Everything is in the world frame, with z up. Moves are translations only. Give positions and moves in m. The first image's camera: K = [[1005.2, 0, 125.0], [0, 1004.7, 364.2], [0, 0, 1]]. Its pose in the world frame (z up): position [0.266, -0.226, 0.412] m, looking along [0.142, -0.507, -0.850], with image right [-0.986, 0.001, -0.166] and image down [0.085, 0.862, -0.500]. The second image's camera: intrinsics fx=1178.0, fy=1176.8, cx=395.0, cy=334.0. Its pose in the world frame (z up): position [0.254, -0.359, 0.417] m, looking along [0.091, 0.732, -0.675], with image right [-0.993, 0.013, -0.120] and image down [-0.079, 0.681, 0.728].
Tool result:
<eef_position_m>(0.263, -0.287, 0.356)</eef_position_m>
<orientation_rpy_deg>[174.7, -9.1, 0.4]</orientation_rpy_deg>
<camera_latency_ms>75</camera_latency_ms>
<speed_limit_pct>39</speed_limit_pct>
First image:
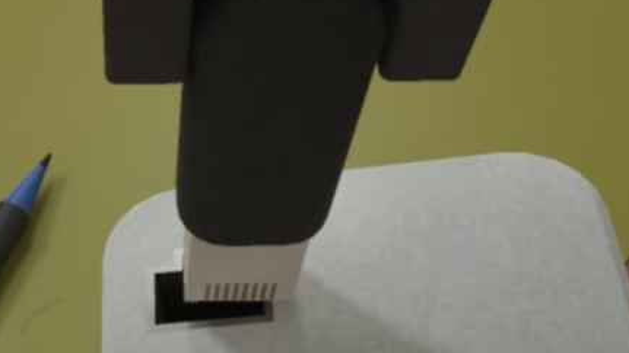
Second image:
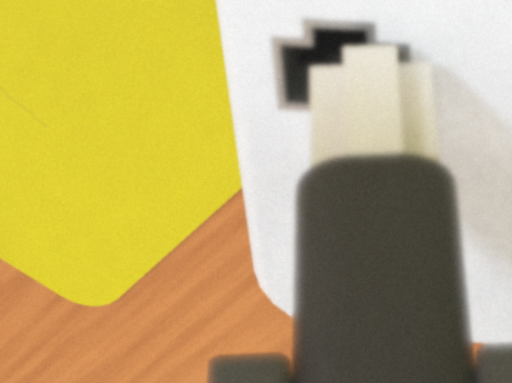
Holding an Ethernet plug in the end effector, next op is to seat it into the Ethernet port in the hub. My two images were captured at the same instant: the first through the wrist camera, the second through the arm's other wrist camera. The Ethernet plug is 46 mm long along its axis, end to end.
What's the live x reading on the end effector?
0.263

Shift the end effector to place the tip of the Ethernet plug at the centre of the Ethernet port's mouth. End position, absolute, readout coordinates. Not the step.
(0.266, -0.287, 0.354)

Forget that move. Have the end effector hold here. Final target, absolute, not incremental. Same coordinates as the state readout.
(0.263, -0.287, 0.356)

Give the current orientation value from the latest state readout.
[174.7, -9.1, 0.4]
